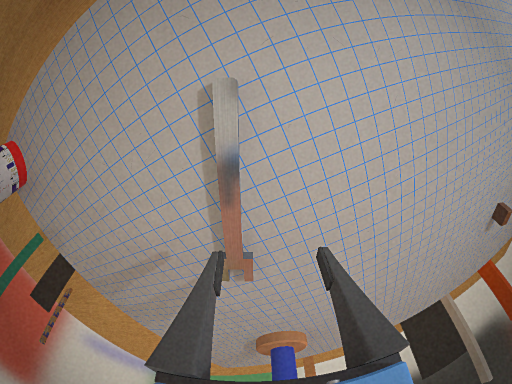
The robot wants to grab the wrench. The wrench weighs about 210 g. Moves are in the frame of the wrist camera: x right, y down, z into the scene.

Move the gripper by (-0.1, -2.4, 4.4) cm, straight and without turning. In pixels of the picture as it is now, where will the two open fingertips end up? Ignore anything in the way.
(229, 212) and (302, 210)

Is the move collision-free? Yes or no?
No

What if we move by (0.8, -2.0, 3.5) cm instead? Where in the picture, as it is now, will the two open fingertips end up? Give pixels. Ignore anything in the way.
(240, 219) and (315, 216)

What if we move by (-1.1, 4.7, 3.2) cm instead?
(218, 294) and (290, 292)

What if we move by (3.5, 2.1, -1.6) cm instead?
(278, 295) and (369, 283)

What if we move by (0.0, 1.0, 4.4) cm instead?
(231, 251) and (302, 248)

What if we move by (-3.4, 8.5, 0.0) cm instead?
(189, 346) and (265, 350)

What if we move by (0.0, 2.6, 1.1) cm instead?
(227, 284) and (310, 280)
